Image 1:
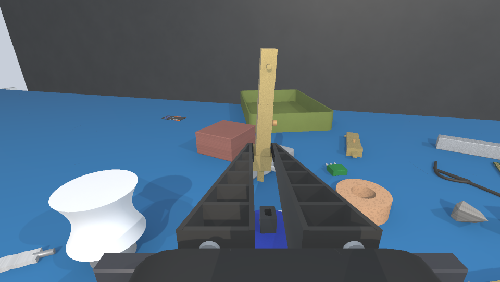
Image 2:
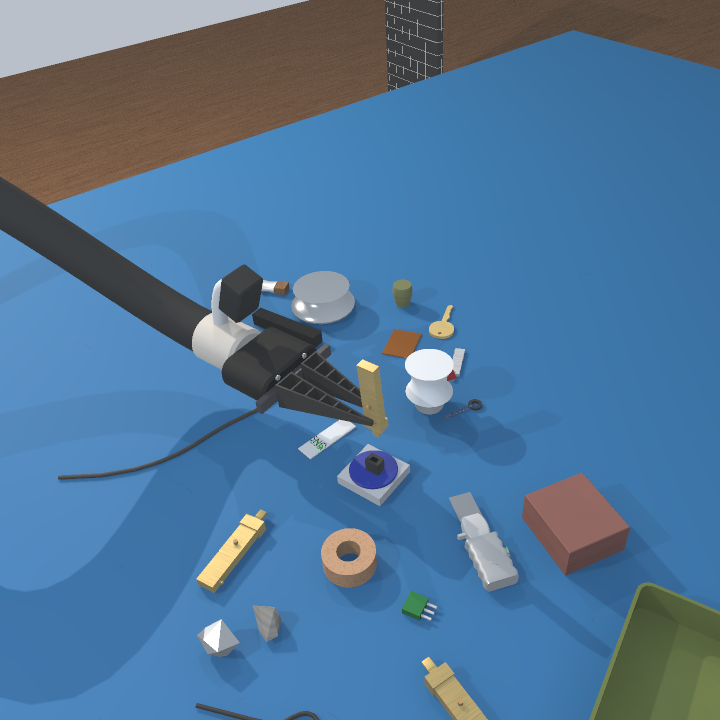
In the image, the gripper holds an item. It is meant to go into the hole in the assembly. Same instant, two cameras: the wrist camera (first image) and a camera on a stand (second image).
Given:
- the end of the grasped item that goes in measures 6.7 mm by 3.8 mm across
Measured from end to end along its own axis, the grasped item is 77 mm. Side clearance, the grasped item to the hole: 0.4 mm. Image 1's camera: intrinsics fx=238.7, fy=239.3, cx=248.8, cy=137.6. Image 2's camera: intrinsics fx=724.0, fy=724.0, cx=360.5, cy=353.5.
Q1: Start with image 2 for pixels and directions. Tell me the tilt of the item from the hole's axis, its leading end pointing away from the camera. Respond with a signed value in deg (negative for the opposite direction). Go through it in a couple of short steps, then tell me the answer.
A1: Leading end at (377, 435)
50 mm back along its center line: (371, 391)
If it were straight, that would be at (374, 390)
The difference has a component of 0.7 px closer to the camera
At about 0.87 px/mm, that's 0.7 / 0.87 = 0.8 mm
Its back end leans asin(0.8 / 50) = 1° that way, so its leading end points farther from the camera
Final answer: +1
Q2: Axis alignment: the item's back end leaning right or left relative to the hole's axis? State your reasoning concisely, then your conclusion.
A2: Leading end at (377, 435)
50 mm back along its center line: (371, 391)
If it were straight, that would be at (374, 390)
The difference has a component of 3.0 px left
At about 1.28 px/mm, that's 3.0 / 1.28 = 2.3 mm
Its back end leans asin(2.3 / 50) = 3° that way, so its leading end points right
Final answer: left
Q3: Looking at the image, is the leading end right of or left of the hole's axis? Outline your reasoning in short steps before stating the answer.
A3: Leading end at (377, 435), hole at (374, 459)
Gap along the axis ≈ 25.2 mm
Pushed straight in, it lands at (378, 455)
Its miss has a component of 4.5 px right
Scale that way ≈ 1.18 px/mm
Offset = 4.5 / 1.18 = 3.8 mm
Final answer: right
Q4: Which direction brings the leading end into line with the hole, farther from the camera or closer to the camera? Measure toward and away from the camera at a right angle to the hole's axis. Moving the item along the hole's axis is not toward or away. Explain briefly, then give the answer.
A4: Image 2: leading end at (377, 435), hole at (374, 459)
Image 1: leading end at (260, 178), hole at (267, 212)
Let g be the gap along the axis, d the offset away from image 2's camera, and s the offset to the right in image 2
s ≈ 3.8 mm
In image 2 it looks 19.7 mm out along the axis: 0.67 g + 0.75 d = 19.7
In image 1 it looks 19.8 mm out along the axis: 0.79 g - 0.43 d + 0.44 s = 19.8
Solving: g = 25.1 mm, d = 3.9 mm
Final answer: closer
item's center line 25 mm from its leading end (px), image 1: (262, 142)
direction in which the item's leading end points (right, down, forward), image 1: [-0.04, 0.92, 0.38]
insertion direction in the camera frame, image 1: [0.01, 0.93, 0.36]
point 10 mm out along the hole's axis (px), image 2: (373, 451)
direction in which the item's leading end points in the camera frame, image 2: [0.11, 0.75, 0.65]
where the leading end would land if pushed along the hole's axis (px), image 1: (259, 211)
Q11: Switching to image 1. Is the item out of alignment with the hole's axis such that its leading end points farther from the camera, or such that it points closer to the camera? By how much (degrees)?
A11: 1° farther
